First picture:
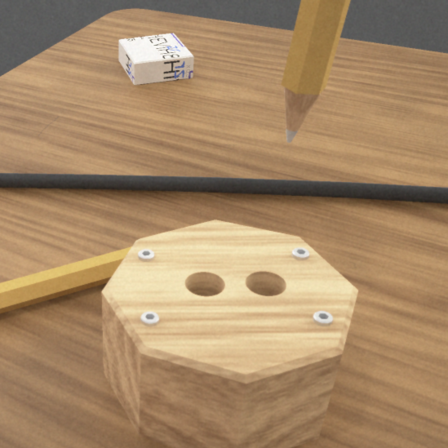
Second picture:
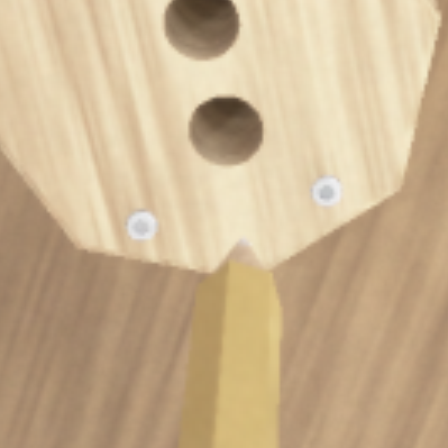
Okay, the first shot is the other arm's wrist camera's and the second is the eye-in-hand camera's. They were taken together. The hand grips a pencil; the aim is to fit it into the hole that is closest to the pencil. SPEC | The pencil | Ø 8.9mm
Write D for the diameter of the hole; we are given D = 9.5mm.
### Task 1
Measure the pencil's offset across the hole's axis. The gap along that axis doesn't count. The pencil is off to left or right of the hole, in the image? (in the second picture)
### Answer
Right

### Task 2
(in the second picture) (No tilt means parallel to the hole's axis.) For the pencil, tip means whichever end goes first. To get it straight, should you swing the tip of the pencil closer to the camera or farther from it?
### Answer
farther

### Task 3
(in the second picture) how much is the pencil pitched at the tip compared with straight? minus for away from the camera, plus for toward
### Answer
+5°

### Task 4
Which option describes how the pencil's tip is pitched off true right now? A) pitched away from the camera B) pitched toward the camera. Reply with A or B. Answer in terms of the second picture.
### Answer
B
